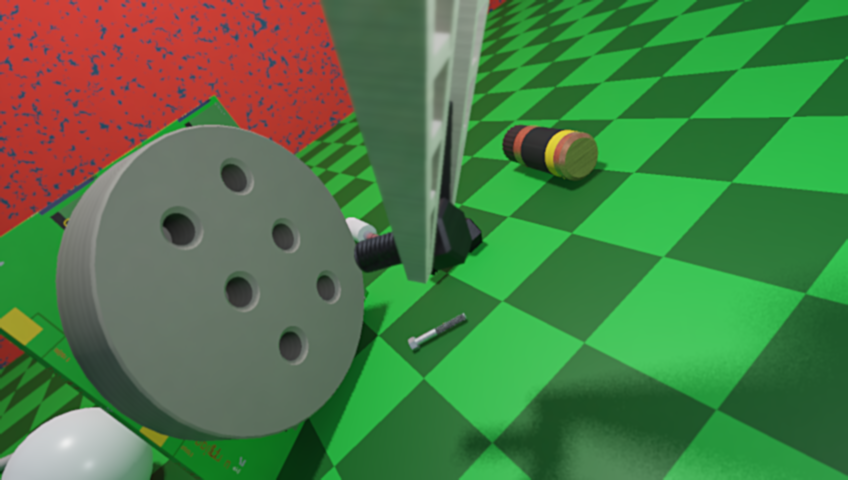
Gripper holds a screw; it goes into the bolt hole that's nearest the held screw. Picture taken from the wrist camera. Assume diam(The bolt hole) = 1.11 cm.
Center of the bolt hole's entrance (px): (242, 291)
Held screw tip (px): (364, 257)
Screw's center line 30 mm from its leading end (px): (452, 231)
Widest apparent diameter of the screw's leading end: 33 px
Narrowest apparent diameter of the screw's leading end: 20 px
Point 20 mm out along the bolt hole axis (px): (281, 279)
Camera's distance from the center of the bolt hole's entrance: 18.2 cm
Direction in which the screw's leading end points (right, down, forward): [-0.84, 0.25, 0.49]
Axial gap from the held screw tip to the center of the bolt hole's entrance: 56.0 mm
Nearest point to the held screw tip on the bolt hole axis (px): (365, 254)
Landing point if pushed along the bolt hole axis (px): (241, 293)
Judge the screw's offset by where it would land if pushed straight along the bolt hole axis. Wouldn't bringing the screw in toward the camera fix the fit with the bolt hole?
No
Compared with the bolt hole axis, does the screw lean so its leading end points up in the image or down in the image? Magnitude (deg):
0°
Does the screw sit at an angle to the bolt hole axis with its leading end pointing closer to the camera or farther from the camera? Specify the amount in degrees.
0°
